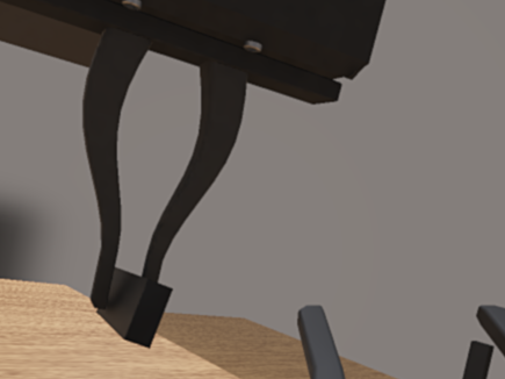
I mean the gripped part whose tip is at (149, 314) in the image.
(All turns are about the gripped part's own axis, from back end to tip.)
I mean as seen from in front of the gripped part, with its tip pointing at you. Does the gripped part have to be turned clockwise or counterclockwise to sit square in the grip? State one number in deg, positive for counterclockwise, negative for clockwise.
11
